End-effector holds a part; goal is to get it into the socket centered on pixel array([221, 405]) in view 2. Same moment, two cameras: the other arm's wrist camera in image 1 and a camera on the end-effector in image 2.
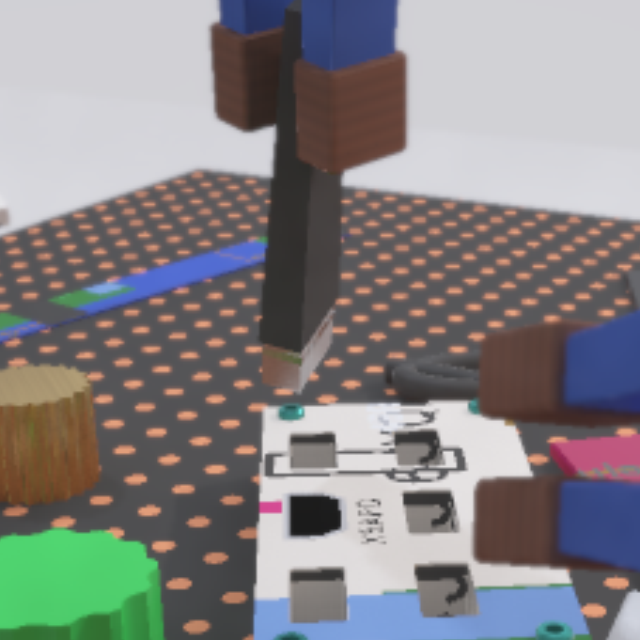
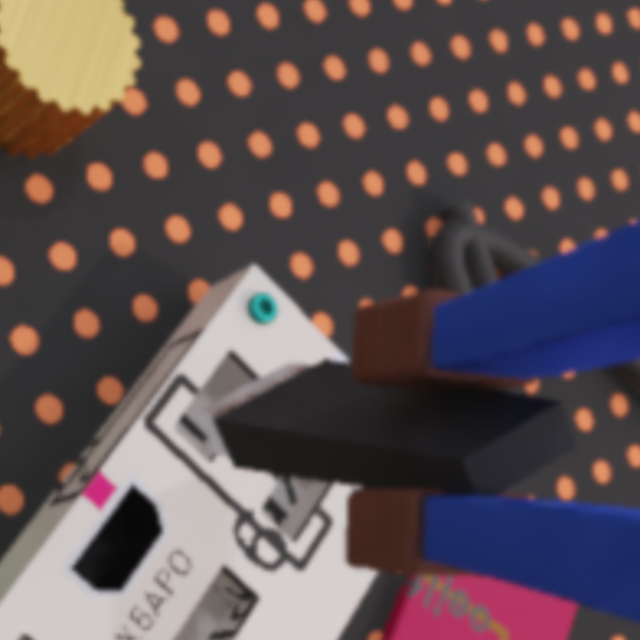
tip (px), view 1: [297, 364]
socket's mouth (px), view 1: [312, 450]
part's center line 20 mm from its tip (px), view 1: [302, 269]
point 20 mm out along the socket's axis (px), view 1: [309, 350]
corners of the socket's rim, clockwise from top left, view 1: [289, 433], [335, 431], [337, 468], [289, 469]
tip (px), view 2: [251, 407]
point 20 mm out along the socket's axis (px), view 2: [288, 379]
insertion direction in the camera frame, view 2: [-0.57, 0.15, 0.80]
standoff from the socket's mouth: 20.1 mm
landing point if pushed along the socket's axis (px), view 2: [185, 431]
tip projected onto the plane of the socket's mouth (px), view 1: [300, 467]
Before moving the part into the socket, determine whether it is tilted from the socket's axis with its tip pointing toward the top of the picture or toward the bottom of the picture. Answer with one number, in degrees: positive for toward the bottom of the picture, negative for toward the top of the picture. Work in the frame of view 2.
-12
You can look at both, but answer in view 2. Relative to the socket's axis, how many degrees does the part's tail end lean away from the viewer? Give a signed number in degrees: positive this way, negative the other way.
-12
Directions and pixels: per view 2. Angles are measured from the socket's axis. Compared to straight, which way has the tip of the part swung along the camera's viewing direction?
Away from the camera
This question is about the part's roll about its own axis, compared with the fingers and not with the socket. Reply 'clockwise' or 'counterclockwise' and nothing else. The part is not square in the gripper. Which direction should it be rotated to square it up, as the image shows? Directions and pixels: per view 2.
clockwise
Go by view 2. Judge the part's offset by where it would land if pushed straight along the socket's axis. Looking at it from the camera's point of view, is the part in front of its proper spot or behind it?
front
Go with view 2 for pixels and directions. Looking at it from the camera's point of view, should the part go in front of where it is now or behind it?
behind
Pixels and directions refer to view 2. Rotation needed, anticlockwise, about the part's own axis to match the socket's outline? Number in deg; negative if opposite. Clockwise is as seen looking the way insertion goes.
21
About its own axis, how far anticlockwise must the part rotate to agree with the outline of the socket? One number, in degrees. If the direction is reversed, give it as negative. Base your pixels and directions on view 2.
21
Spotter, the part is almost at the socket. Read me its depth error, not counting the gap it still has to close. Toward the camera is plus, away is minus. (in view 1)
+8.1 mm
